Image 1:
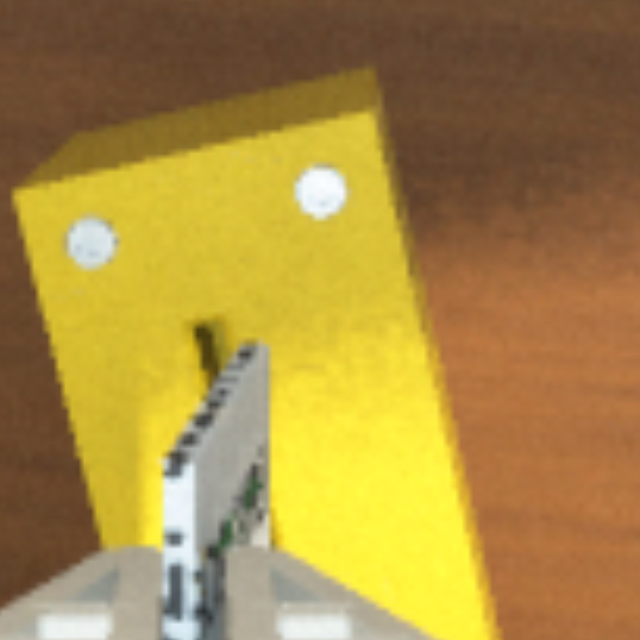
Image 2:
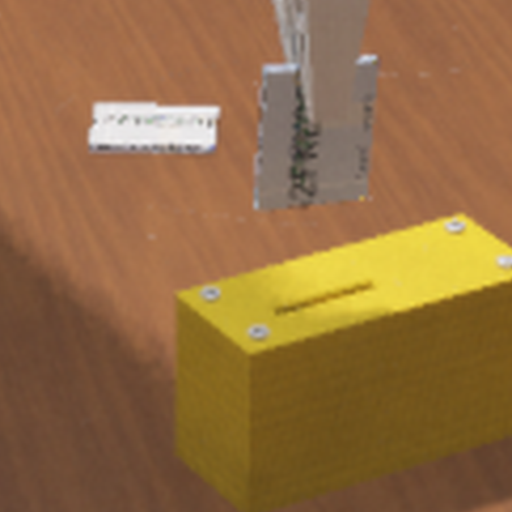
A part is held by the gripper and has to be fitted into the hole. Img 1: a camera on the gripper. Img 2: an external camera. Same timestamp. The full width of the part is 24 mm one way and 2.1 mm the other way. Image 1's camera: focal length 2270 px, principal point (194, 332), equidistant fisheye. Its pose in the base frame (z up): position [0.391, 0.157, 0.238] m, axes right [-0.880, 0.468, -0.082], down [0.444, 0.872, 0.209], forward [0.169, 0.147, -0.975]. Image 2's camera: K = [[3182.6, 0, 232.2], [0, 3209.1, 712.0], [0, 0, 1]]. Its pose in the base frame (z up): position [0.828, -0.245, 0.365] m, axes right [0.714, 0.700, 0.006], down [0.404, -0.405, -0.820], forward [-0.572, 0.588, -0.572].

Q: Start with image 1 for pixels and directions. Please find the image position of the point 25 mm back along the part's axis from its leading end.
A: (198, 611)
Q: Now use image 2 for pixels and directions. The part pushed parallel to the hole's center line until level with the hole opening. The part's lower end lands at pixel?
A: (308, 293)
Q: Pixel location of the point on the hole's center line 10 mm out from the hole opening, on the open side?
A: (326, 253)
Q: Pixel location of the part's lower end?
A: (310, 203)
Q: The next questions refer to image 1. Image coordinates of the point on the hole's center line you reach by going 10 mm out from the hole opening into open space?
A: (232, 496)
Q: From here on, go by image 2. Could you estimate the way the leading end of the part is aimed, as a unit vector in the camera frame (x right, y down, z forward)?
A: [-0.05, 0.77, 0.64]
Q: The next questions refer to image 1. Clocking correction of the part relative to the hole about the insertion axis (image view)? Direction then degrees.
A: CCW 13.4 deg
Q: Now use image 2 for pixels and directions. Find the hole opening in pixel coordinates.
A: (325, 296)
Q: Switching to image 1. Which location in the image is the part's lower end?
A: (255, 498)
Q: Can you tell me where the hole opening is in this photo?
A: (239, 463)
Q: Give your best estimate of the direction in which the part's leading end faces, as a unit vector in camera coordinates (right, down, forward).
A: [0.17, -0.22, 0.96]
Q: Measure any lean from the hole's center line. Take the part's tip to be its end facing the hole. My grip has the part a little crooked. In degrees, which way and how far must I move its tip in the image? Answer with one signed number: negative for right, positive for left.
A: 4.9°
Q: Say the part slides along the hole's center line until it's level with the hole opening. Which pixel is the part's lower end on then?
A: (269, 429)
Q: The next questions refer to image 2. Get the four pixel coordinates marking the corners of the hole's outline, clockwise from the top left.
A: (272, 307), (371, 280), (378, 285), (279, 312)
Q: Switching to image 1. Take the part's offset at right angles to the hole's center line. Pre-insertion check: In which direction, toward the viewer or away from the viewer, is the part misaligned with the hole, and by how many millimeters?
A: Toward the viewer, 3.5 mm
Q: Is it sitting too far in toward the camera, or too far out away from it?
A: Too far in toward the camera
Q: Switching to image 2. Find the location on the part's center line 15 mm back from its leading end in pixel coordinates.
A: (315, 138)
